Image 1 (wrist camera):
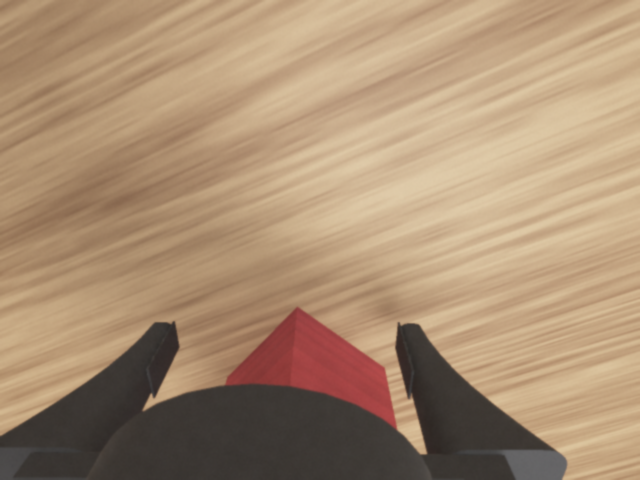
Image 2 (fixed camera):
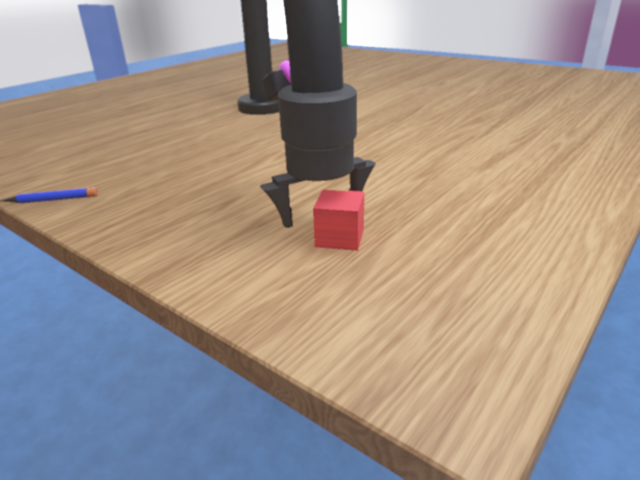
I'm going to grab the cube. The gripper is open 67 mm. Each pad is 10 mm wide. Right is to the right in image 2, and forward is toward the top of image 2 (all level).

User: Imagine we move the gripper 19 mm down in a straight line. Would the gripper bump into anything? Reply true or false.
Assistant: true
